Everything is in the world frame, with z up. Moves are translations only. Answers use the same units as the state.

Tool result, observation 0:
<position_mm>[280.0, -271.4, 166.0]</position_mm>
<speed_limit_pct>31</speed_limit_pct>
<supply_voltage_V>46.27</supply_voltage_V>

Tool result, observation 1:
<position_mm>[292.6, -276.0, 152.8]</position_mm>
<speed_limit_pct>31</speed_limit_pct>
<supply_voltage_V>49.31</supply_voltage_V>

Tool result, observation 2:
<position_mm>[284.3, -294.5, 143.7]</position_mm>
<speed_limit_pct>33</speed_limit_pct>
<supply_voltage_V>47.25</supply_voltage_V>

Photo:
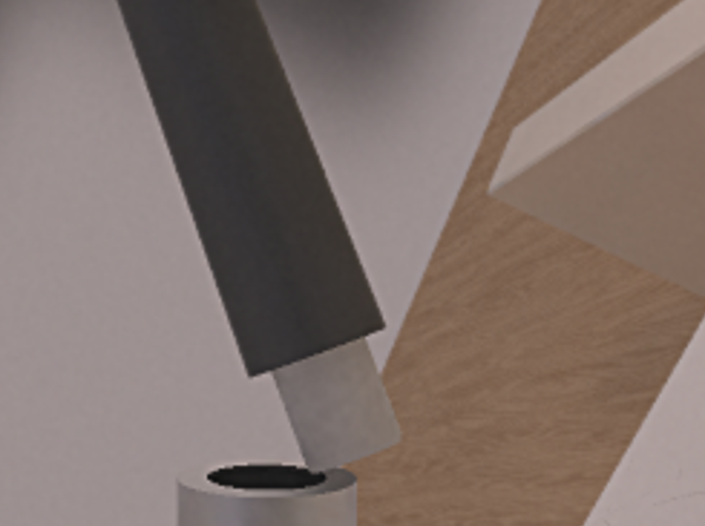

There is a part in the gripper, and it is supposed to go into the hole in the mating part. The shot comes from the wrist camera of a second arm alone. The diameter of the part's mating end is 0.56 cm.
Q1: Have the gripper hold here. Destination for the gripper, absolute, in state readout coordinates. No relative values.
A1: [284.3, -294.5, 143.7]
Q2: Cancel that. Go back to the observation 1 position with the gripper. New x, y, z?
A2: [292.6, -276.0, 152.8]
